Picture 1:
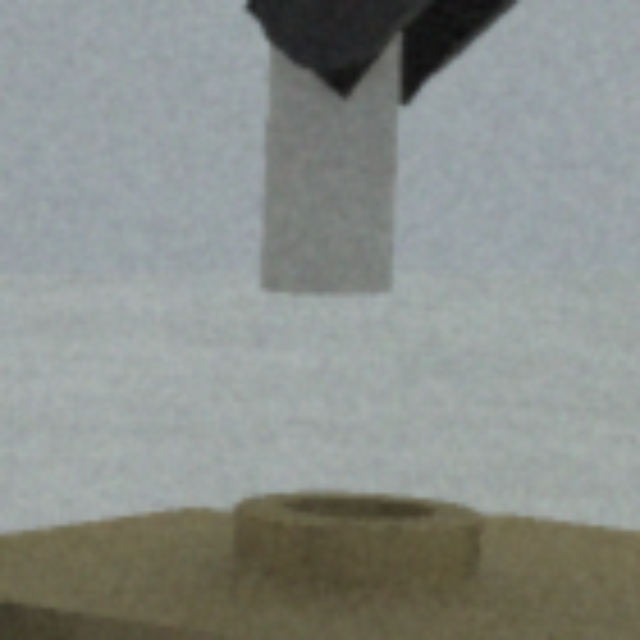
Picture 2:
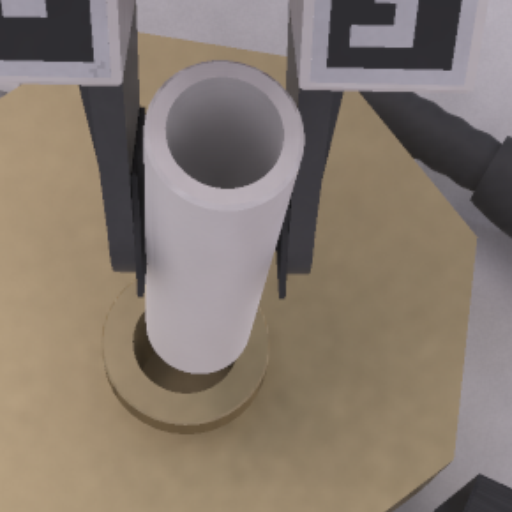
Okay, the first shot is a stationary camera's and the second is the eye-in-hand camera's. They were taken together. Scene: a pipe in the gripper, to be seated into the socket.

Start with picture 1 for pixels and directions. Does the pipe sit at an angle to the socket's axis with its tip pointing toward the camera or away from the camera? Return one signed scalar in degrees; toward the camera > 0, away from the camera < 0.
-1

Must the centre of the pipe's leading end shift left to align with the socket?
No
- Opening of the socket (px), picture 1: [359, 508]
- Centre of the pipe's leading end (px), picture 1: [326, 289]
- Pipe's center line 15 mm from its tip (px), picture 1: [331, 164]
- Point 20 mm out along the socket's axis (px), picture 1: [373, 340]
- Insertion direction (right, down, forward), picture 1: [-0.07, 1.00, -0.07]
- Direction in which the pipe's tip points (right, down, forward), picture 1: [-0.03, 1.00, -0.04]
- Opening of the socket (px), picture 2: [186, 342]
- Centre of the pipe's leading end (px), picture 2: [198, 322]
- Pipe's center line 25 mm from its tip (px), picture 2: [207, 260]
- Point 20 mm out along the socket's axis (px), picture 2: [185, 300]
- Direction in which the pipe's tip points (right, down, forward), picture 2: [-0.10, 0.15, 0.98]
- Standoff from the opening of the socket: 25.8 mm
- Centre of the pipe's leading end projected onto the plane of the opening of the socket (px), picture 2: [197, 374]
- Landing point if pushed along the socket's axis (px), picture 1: [308, 505]

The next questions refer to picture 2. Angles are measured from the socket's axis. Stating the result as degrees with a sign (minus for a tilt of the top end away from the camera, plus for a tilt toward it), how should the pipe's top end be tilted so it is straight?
-2°

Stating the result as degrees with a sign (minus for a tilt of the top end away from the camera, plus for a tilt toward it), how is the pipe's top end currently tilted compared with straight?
+2°

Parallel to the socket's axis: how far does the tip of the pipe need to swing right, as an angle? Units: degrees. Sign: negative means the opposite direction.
2

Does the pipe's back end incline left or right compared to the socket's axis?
Right

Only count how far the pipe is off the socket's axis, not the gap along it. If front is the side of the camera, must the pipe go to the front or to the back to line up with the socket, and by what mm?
To the back, 5.7 mm.
